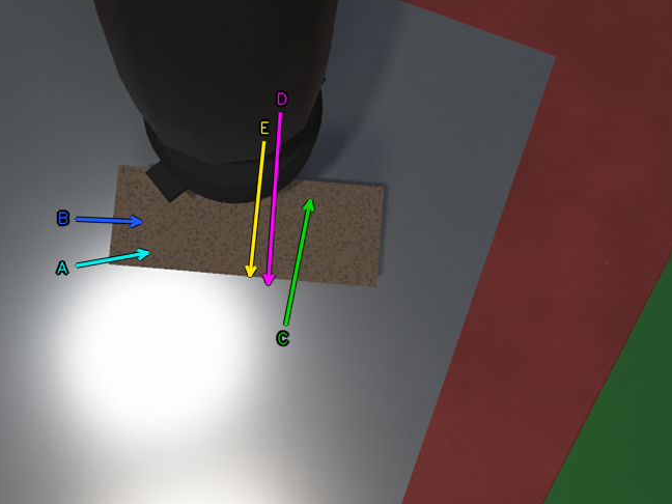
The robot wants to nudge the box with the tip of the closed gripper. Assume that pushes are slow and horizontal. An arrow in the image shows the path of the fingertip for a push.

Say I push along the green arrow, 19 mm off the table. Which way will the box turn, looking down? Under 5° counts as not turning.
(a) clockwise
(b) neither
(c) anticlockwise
c

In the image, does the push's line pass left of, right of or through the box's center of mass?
Right of it

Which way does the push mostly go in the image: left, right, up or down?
up

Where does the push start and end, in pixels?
From [285, 324] to [310, 201]
